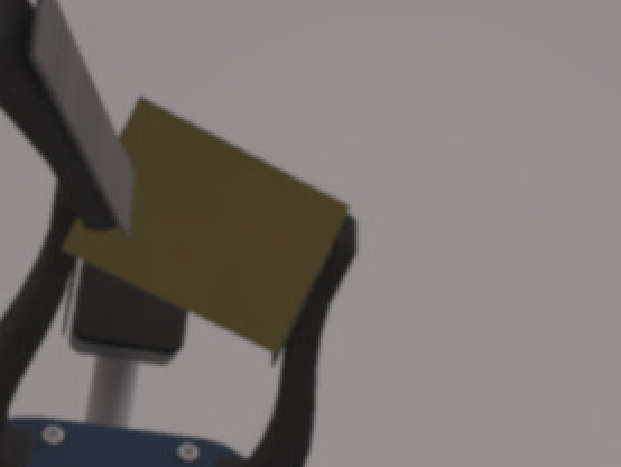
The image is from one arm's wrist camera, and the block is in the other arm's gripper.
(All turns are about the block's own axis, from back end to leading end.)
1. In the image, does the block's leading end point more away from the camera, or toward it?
toward
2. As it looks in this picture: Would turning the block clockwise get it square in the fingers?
no
